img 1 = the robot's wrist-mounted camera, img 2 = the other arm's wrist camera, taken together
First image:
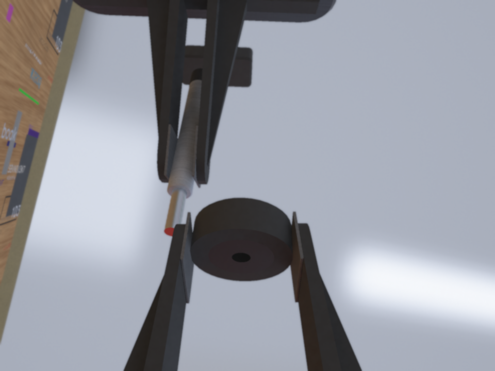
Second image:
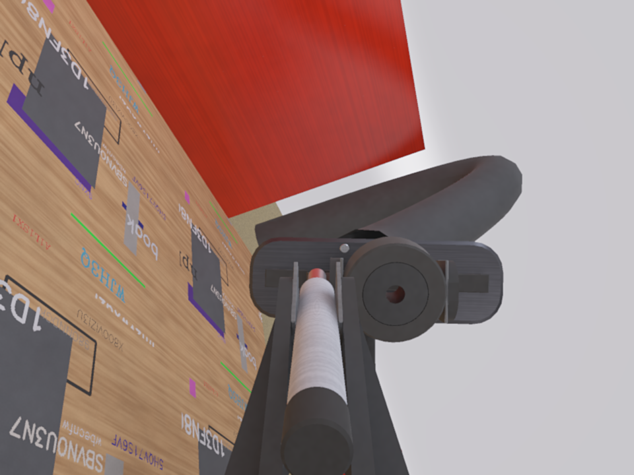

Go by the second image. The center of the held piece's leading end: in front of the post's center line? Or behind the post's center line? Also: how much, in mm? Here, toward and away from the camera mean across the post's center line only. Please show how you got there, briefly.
The second image: leading end at (395, 294), post at (317, 277)
The first image: leading end at (242, 226), post at (172, 232)
Let g be the gap along the axis, d the offset away from the second image's camera, and s the offset to the right in the second image
s ≈ 24.7 mm
In the second image it looks -6.0 mm out along the axis: 0.26 g - 0.93 d + 0.26 s = -6.0
In the first image it looks -6.4 mm out along the axis: 0.84 g - 0.54 d + 0.03 s = -6.4
Solving: g = 0.1 mm, d = 13.4 mm
Answer: Behind, 13.4 mm
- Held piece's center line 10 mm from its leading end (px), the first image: (241, 249)
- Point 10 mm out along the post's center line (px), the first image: (167, 254)
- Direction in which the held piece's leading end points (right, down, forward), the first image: [0.04, -0.76, 0.65]
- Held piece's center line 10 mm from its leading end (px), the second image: (391, 286)
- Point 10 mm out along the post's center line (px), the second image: (317, 270)
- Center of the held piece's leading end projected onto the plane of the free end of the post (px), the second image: (395, 294)
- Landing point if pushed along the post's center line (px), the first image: (242, 225)
